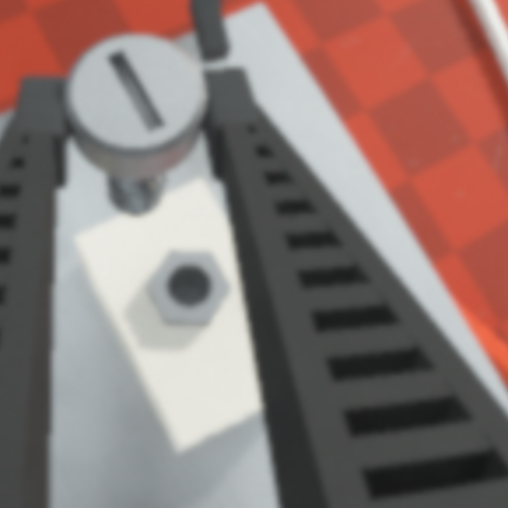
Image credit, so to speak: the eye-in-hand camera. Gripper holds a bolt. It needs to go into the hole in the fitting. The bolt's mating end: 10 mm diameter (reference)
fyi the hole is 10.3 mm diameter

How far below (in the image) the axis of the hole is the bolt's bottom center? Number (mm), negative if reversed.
-1.3

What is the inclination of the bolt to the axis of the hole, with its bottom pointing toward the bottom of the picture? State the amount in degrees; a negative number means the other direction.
2.4
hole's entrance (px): (189, 285)
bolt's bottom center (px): (135, 190)
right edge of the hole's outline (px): (212, 285)
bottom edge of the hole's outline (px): (189, 307)
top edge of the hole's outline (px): (189, 263)
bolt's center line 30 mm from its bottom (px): (135, 104)
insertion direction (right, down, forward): [-0.01, 0.49, 0.87]
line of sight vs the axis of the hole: 15.1°
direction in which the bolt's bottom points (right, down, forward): [-0.01, 0.53, 0.85]

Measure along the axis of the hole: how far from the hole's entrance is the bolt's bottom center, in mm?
Unclear from this far: about 48 to 70 mm. A closer look would settle it.
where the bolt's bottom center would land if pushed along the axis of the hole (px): (135, 280)
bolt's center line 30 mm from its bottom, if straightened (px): (135, 112)
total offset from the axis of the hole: 12.2 mm
